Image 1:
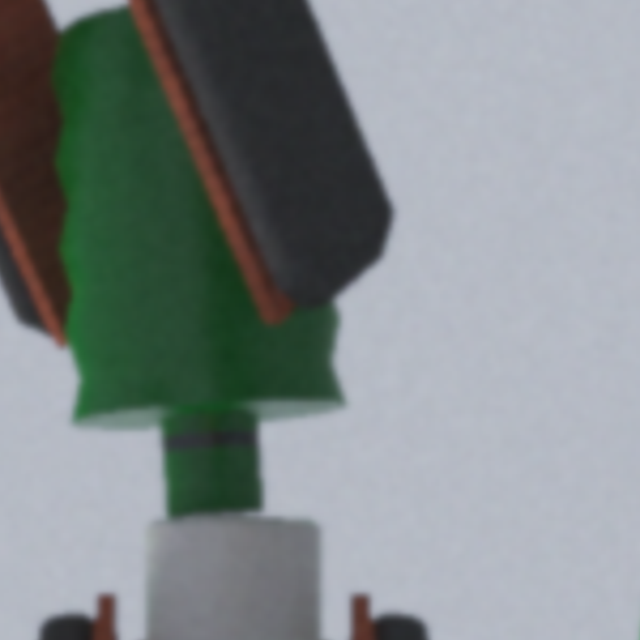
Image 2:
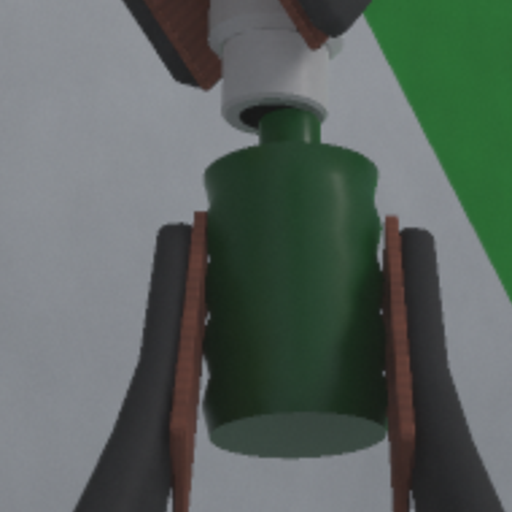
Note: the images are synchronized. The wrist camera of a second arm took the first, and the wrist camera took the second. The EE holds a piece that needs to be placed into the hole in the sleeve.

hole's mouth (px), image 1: (233, 520)
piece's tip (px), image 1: (215, 515)
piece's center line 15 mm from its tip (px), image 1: (199, 258)
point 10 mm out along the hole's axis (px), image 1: (233, 346)
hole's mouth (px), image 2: (273, 117)
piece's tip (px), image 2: (289, 121)
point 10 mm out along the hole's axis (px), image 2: (271, 220)
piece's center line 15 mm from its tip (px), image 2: (293, 275)
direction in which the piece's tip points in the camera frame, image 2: [-0.02, -0.85, 0.53]
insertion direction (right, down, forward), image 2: [0.02, -0.87, 0.49]
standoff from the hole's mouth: 0 mm
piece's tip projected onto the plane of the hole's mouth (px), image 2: (289, 118)
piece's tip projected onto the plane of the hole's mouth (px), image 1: (215, 521)
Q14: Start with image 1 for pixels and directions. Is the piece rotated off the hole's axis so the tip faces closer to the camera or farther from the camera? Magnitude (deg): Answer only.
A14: 0°
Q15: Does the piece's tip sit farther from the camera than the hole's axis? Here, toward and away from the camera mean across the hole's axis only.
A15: yes
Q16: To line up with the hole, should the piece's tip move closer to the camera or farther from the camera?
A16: closer
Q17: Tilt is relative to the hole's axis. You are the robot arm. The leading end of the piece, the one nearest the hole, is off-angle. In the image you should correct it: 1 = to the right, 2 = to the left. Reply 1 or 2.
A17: 2
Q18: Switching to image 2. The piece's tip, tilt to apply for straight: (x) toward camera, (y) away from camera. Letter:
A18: x
